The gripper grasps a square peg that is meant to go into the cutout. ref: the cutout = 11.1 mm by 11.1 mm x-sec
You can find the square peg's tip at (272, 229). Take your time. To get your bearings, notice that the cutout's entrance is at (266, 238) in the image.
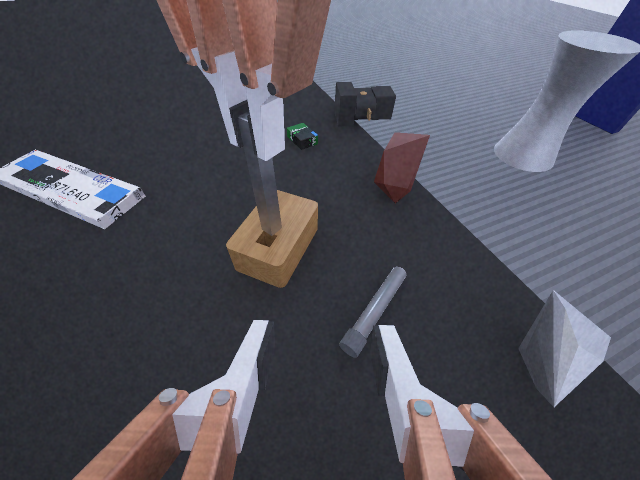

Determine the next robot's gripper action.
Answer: Tilt the square peg's back end 2 degrees toward the camera, pivoting on its tip. Roll it 15 degrees counterclockwise, as seen from its back end. Move the square peg 5 mm left and 7 mm toward the camera. Then push it straight in.

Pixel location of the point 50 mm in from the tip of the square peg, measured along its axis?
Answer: (261, 168)

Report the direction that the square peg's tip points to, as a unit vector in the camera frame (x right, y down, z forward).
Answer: [0.01, 0.67, 0.75]

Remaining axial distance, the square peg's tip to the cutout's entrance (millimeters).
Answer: 1 mm

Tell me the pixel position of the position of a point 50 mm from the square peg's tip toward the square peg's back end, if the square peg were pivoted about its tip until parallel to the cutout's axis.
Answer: (262, 170)

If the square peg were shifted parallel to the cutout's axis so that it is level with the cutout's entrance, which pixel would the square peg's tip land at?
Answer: (272, 230)
